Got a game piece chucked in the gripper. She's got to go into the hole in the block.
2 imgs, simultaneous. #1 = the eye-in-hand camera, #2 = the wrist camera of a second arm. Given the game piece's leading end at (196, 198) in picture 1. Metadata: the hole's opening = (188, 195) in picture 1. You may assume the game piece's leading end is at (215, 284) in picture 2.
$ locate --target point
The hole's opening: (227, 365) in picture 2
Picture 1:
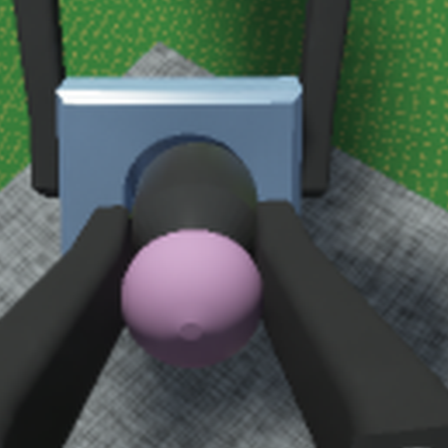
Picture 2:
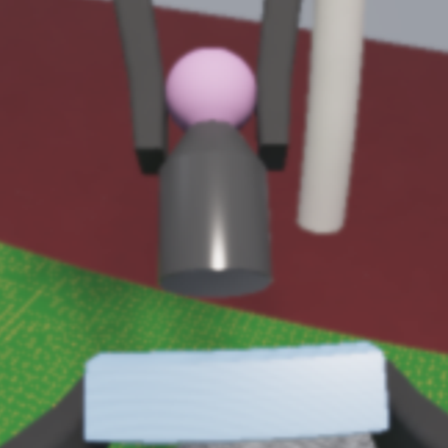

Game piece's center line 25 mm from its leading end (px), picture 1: (194, 244)
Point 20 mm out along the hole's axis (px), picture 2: (225, 279)
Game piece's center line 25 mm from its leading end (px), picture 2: (212, 181)
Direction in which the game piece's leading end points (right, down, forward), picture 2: [0.01, 0.85, -0.52]
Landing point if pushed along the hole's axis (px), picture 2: (217, 362)
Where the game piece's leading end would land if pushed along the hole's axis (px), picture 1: (197, 173)
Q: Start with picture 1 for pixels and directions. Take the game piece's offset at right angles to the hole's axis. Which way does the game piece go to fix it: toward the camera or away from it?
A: Away from the camera, 5 mm.
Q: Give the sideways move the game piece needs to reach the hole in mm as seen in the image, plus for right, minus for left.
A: -2 mm
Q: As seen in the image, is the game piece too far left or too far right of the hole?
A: Too far right
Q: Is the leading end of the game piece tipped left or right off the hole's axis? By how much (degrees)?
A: 0°
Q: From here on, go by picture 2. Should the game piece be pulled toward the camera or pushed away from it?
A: pushed
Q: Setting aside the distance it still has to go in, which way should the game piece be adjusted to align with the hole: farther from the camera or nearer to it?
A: Farther
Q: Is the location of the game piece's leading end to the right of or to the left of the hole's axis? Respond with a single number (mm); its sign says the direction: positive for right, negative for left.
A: -2
